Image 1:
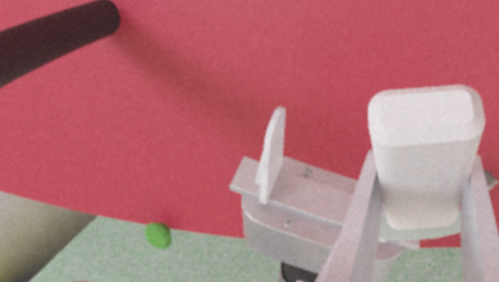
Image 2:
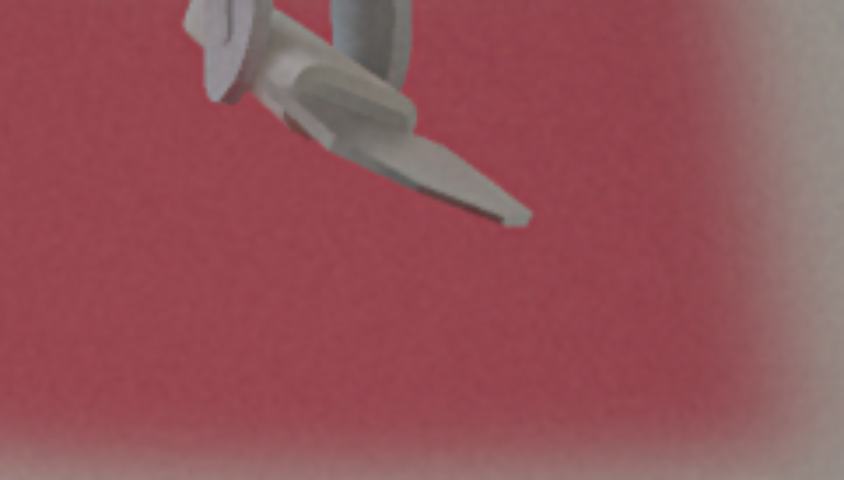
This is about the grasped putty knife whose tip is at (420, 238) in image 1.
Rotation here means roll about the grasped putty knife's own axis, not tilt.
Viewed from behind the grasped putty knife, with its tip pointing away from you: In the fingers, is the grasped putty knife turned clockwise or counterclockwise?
counterclockwise

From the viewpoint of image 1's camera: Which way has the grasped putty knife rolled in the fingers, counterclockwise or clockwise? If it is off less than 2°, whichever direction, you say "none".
counterclockwise

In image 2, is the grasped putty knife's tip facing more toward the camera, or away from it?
toward
